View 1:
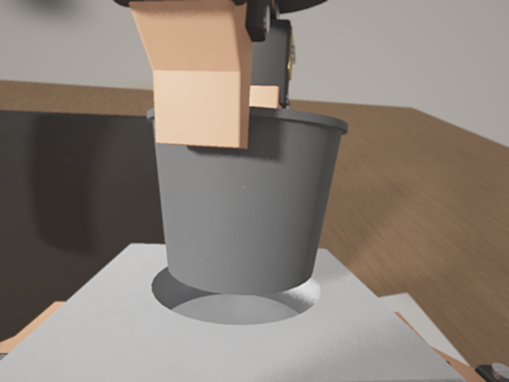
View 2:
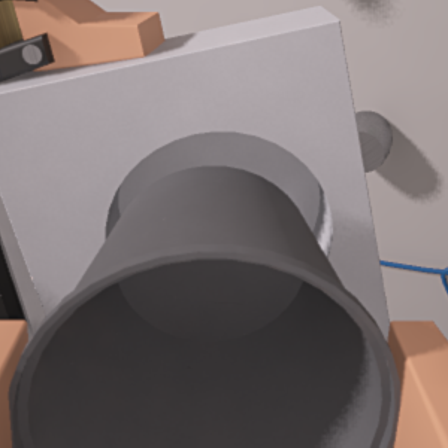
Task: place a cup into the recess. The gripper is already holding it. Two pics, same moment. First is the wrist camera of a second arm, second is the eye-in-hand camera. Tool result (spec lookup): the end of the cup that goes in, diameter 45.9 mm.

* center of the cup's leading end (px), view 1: (241, 262)
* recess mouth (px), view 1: (237, 279)
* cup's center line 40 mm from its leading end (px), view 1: (248, 138)
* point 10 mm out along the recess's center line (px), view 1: (239, 250)
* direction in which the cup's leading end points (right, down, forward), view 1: [-0.06, 0.99, 0.09]
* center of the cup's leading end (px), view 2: (212, 257)
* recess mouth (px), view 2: (220, 237)
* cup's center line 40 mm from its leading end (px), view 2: (209, 398)
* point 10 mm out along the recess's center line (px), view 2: (220, 261)
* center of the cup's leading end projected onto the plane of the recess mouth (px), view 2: (212, 242)
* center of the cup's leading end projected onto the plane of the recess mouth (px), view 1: (240, 282)

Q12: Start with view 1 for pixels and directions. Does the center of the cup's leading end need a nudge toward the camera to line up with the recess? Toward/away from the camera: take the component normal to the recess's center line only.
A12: no

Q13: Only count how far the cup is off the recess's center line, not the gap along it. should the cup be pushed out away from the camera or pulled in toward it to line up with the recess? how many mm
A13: pushed out away from the camera, 2.1 mm

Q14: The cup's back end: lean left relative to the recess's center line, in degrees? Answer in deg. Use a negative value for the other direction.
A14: 0.1

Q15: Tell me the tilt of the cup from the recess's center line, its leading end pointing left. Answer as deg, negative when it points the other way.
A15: -0.1

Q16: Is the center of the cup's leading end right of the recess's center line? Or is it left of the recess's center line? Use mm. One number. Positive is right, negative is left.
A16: 0.9

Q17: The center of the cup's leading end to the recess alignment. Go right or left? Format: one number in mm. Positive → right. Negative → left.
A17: -0.9

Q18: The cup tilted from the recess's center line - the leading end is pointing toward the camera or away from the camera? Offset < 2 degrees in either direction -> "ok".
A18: ok
